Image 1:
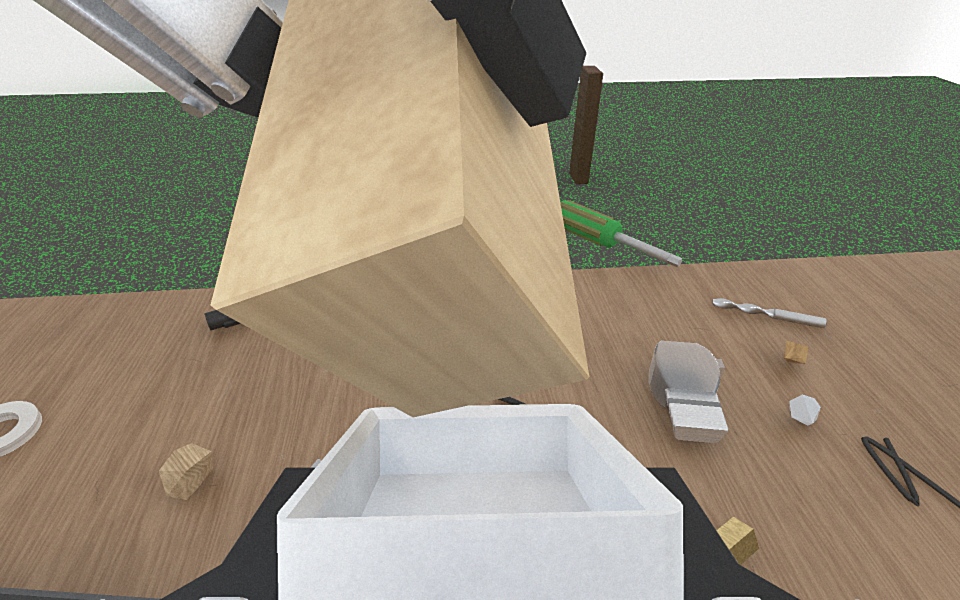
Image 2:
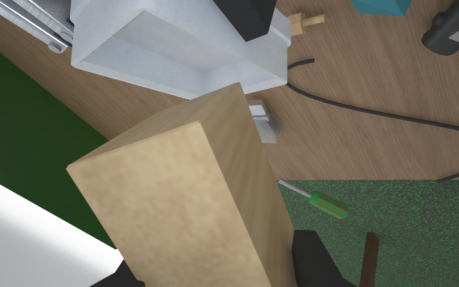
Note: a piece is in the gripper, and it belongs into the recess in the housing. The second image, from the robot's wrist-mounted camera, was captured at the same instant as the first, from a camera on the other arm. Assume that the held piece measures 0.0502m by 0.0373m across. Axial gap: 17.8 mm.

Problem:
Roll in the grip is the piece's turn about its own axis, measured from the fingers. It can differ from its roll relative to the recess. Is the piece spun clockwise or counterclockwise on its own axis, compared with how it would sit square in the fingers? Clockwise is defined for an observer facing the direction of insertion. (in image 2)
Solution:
Counterclockwise
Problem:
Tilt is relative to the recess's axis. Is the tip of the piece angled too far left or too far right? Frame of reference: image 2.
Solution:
Too far left
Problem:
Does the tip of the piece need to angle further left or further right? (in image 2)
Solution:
Further right
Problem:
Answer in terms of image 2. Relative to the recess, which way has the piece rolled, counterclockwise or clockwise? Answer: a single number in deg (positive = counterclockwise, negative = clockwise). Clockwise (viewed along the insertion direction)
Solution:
-26
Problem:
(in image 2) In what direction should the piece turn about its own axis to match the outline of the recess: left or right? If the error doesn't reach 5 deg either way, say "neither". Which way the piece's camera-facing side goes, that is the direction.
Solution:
Left
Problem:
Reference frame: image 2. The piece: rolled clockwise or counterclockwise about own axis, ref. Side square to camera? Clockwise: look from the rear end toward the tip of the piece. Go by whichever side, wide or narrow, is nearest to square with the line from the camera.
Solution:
Counterclockwise
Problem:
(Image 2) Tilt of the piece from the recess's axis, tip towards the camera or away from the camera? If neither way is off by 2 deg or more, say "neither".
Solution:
Towards
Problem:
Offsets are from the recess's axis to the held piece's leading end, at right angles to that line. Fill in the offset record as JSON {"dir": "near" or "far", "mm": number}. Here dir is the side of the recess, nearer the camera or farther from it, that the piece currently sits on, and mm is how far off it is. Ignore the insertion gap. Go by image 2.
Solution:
{"dir": "near", "mm": 12.3}
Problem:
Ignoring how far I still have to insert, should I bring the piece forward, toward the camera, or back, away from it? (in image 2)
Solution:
I should bring it back.
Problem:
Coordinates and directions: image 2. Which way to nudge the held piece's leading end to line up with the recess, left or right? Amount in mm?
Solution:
4.6 mm right
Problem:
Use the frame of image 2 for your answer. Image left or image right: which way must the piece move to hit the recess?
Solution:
Image right
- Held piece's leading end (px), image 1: (429, 350)
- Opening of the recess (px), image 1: (476, 443)
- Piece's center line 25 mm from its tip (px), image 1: (430, 225)
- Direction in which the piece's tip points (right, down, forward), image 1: [0.05, 0.85, -0.53]
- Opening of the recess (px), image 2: (186, 75)
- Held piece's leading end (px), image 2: (170, 114)
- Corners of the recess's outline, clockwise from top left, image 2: (82, 66), (147, 17), (278, 82), (204, 101)
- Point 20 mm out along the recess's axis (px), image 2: (184, 128)
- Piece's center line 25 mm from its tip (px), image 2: (202, 182)
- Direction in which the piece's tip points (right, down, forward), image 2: [-0.36, -0.89, -0.29]
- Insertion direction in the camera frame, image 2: [0.02, -0.99, 0.11]
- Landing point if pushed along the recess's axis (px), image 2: (173, 59)
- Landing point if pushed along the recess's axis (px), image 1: (431, 464)
